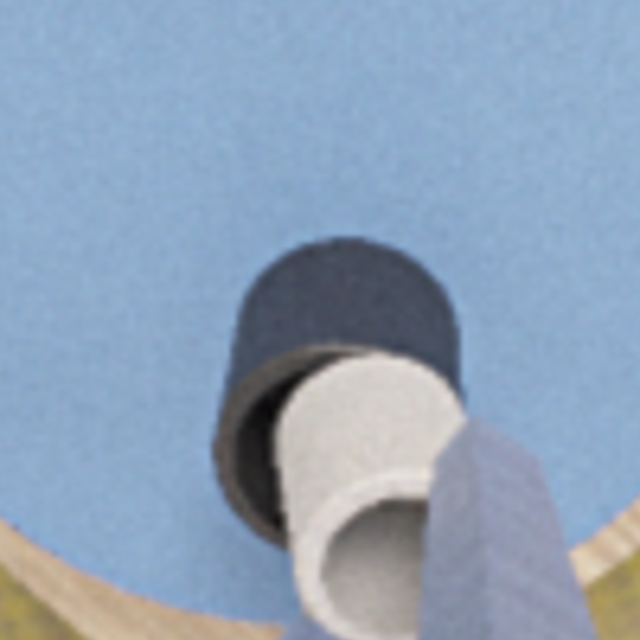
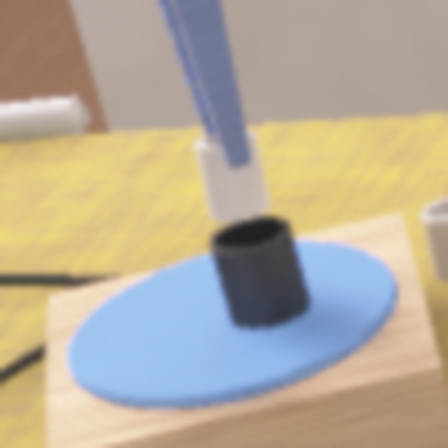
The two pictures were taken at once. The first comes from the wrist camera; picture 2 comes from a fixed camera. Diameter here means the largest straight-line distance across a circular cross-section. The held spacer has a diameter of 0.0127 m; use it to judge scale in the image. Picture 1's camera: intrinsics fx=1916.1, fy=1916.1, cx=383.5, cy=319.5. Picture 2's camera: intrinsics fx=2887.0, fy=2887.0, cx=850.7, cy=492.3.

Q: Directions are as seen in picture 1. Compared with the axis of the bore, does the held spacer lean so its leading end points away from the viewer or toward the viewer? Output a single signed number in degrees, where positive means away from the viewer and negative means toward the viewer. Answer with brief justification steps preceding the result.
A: If it were straight, the held spacer would be seen about 30° from end-on
It's seen about 28° from end-on
Its tail end leans 30 - 28 = 2° toward the viewer, so its leading end points away from the viewer
=> 2

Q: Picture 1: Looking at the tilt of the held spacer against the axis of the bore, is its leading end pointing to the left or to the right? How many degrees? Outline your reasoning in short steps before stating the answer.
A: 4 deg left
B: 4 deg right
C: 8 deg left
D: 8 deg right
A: Leading end at (372, 441)
10 mm back along its center line: (390, 516)
If it were straight, that would be at (367, 521)
The difference has a component of 21.6 px to the right
At about 16.0 px/mm, that's 21.6 / 16.0 = 1.4 mm
Its tail end leans asin(1.4 / 10) = 8° that way, so its leading end points to the left
=> C

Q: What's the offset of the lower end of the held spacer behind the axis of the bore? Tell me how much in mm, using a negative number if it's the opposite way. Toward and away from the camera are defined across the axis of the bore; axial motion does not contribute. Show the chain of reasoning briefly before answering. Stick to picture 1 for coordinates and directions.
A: Picture 1: leading end at (372, 441), bore at (337, 459)
Picture 2: leading end at (240, 212), bore at (249, 233)
Let g be the gap along the axis, d the offset away from picture 1's camera, and s the offset to the right in picture 1
s ≈ 2.3 mm
In picture 1 it looks -1.4 mm out along the axis: 0.51 g + 0.86 d - 0.01 s = -1.4
In picture 2 it looks 4.7 mm out along the axis: 0.92 g - 0.29 d + 0.26 s = 4.7
Solving: g = 3.3 mm, d = -3.6 mm
=> -3.6

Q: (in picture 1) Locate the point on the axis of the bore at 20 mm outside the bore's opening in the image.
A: (323, 628)

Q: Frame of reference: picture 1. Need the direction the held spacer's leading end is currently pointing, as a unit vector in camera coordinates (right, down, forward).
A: [-0.12, -0.41, 0.91]

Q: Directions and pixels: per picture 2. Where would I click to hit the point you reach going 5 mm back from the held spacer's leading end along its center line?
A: (235, 189)

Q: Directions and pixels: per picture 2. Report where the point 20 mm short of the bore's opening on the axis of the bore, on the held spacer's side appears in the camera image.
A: (224, 146)

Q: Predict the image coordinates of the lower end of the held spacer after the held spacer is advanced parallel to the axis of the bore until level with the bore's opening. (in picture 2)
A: (244, 226)

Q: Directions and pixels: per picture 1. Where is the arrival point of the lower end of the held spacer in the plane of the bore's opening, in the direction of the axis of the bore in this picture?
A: (373, 417)

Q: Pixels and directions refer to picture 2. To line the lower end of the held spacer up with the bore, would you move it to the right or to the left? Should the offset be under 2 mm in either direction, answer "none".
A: none

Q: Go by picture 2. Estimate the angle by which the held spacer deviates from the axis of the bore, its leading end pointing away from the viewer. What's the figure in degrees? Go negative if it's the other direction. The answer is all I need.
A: -7

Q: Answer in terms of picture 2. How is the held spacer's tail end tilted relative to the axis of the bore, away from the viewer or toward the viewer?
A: Away
